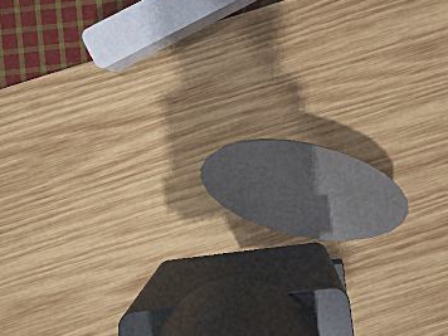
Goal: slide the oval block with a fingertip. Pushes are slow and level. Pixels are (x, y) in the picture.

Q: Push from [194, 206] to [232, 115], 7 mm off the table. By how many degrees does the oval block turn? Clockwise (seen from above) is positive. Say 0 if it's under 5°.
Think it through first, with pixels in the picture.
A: In the picture, it goes mostly up.
The center of mass is at [302, 186].
The push's line passes left of the center of mass.
Pushing up, left of the center of mass, turns it clockwise.
Answer: 35
